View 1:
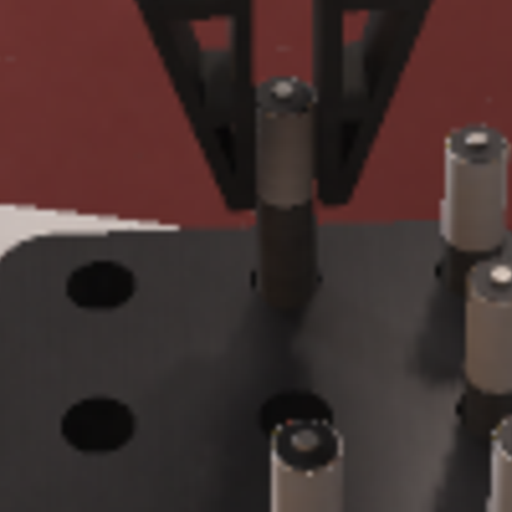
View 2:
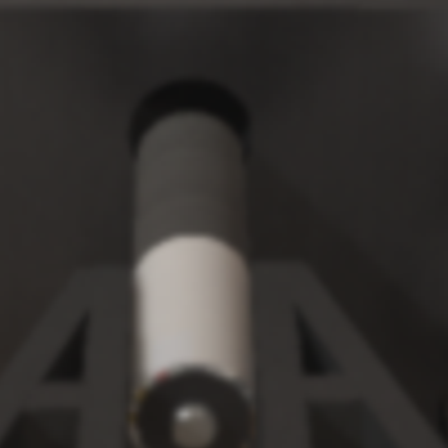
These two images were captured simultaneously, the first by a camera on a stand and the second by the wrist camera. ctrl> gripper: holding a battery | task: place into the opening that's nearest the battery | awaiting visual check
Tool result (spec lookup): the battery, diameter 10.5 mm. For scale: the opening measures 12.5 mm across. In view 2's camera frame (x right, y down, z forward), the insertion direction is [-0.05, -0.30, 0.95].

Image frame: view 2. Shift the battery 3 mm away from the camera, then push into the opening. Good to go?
Not yet. That move goes the wrong way. Shift the battery 3 mm toward the camera. Then push it straight in.
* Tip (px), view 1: [286, 288]
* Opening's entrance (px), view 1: [286, 279]
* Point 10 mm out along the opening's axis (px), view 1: [285, 237]
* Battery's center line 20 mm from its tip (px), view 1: [285, 203]
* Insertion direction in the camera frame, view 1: [0.04, 0.82, 0.57]
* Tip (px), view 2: [190, 158]
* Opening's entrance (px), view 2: [190, 134]
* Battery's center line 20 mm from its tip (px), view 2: [191, 264]
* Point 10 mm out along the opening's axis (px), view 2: [191, 183]
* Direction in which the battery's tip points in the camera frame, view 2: [-0.05, -0.30, 0.95]
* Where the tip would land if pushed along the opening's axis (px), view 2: [190, 157]
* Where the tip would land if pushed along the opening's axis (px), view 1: [286, 289]
